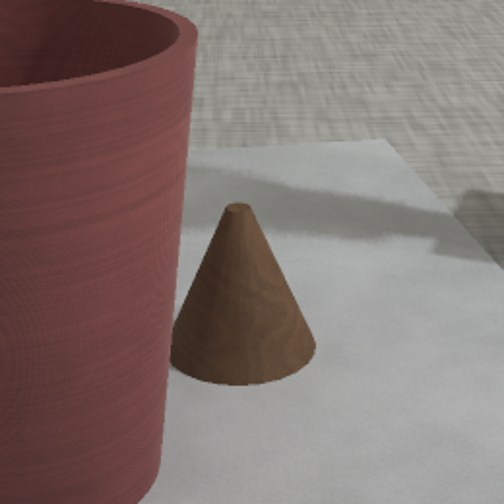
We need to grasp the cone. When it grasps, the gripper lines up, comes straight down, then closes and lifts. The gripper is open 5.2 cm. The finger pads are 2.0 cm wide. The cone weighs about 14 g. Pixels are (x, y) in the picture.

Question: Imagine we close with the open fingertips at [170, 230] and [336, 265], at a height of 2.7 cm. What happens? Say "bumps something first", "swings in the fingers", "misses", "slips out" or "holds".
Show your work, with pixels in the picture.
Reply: Way in: clear.
The fingers overlap it by 1.5 cm from their tips.
Width at the pads: 1.8 cm
Once gripped, the pads press on it about 25° from head-on.
Weight: about 14 g
Center of mass: [239, 306], 0.3 cm horizontally from the middle of where it's gripped
The pads can hold that.
Answer: holds
